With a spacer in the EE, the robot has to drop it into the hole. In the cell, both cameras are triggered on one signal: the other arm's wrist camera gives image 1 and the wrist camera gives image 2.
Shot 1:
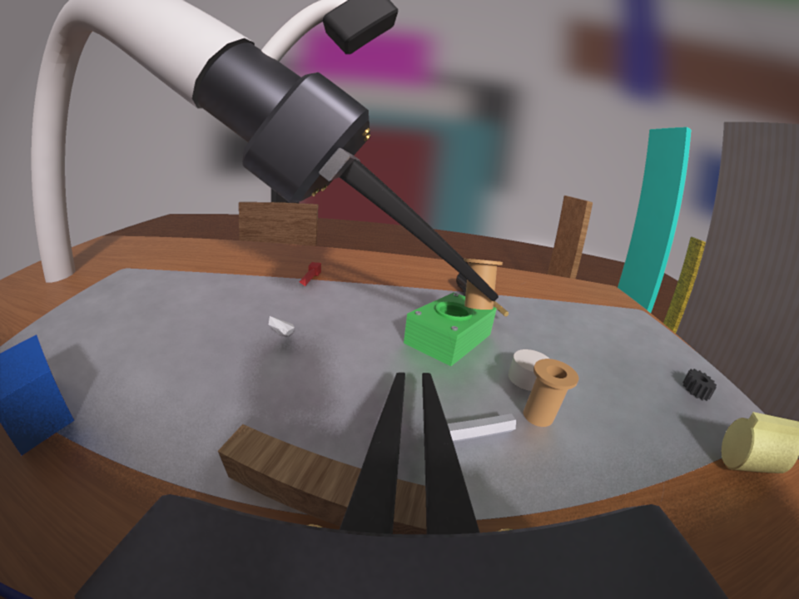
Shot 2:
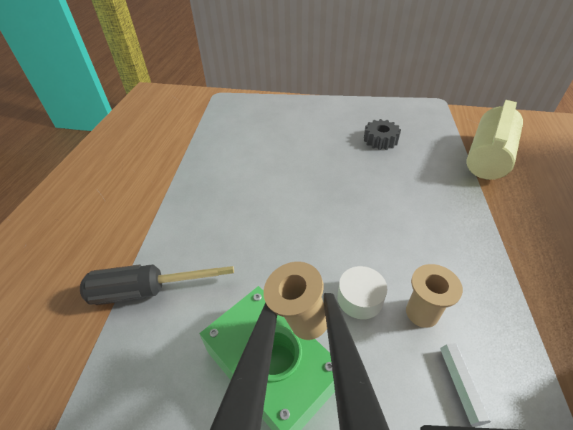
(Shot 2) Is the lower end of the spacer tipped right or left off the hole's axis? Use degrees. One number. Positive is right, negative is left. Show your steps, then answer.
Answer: Lower end at (309, 320)
30 mm back along its center line: (293, 288)
If it were straight, that would be at (311, 287)
The difference has a component of 17.8 px left
At about 2.33 px/mm, that's 17.8 / 2.33 = 7.6 mm
Its top leans asin(7.6 / 30) = 15° that way, so its lower end points right
Final answer: 15
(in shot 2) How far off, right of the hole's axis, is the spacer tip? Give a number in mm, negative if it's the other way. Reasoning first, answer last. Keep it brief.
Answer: Lower end at (309, 320), hole at (273, 350)
Gap along the axis ≈ 10.4 mm
Pushed straight in, it lands at (309, 330)
Its miss has a component of 36.6 px right
Scale that way ≈ 2.0 px/mm
Offset = 36.6 / 2.0 = 18.3 mm
Final answer: 18.3
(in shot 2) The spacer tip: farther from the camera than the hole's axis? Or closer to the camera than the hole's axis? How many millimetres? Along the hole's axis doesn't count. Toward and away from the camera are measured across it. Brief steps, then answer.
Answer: Shot 2: lower end at (309, 320), hole at (273, 350)
Shot 1: lower end at (478, 306), hole at (454, 308)
Let g be the gap along the axis, d the offset away from shot 2's camera, and s the offset to the right in shot 2
s ≈ 18.3 mm
In shot 2 it looks 11.1 mm out along the axis: 0.39 g + 0.91 d - 0.11 s = 11.1
In shot 1 it looks 4.3 mm out along the axis: 0.92 g + 0.14 d - 0.37 s = 4.3
Solving: g = 10.5 mm, d = 9.9 mm
Final answer: farther, 9.9 mm
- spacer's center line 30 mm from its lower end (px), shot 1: (482, 262)
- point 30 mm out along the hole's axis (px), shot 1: (461, 269)
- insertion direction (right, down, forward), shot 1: [-0.10, 0.91, 0.40]
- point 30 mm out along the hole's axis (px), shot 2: (269, 322)
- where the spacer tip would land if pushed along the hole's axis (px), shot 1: (475, 320)
